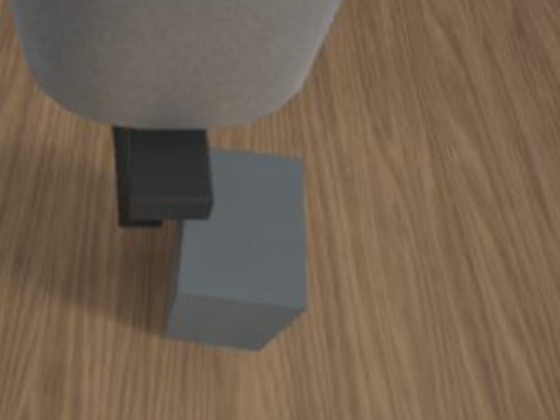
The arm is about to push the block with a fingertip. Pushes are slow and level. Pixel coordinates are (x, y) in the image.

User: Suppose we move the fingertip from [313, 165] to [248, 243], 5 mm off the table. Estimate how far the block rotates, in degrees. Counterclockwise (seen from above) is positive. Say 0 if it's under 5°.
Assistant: 0
